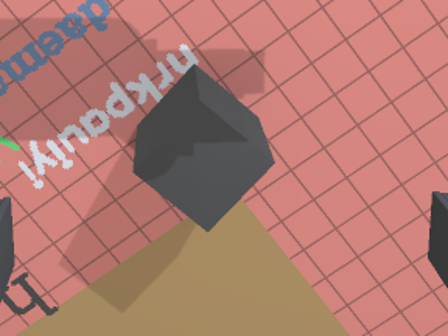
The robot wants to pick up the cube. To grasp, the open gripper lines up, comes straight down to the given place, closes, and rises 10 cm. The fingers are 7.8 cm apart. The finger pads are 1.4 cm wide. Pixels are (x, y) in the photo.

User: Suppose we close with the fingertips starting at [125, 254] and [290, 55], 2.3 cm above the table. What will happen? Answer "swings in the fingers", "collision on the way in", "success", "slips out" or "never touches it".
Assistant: success
